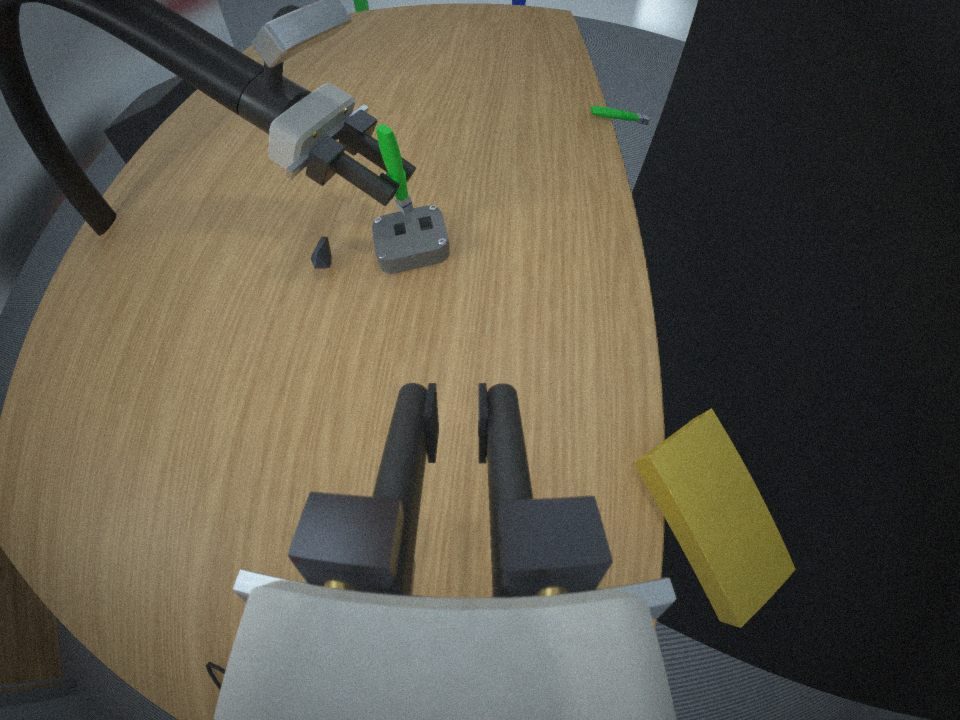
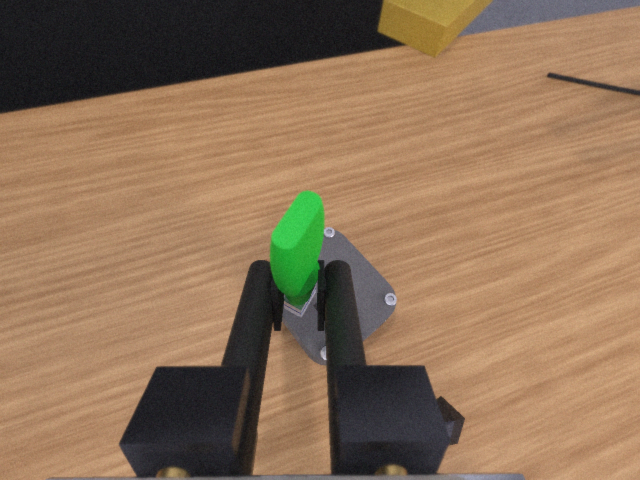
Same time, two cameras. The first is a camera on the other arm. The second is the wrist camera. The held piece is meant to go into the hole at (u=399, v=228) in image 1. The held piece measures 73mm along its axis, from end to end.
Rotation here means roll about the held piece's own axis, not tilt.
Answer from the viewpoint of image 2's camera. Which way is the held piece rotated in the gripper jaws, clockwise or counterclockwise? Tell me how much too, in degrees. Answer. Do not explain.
Clockwise, 29 deg
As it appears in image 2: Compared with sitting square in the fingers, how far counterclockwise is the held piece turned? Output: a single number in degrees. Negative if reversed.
-29
